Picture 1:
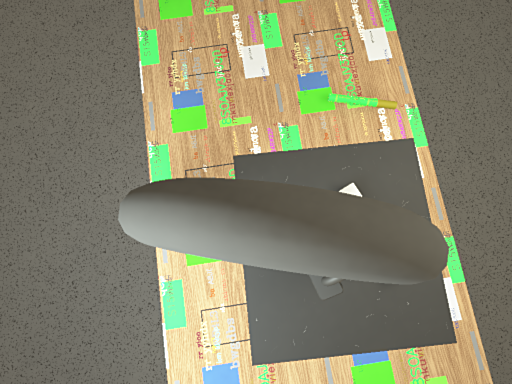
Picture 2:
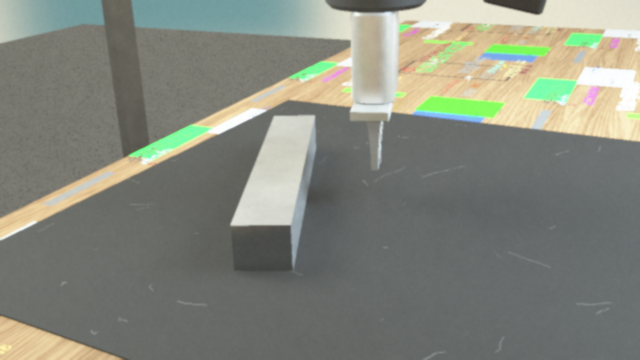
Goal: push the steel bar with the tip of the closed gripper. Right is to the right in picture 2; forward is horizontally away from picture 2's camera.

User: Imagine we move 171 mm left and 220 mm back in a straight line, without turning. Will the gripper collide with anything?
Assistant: Yes
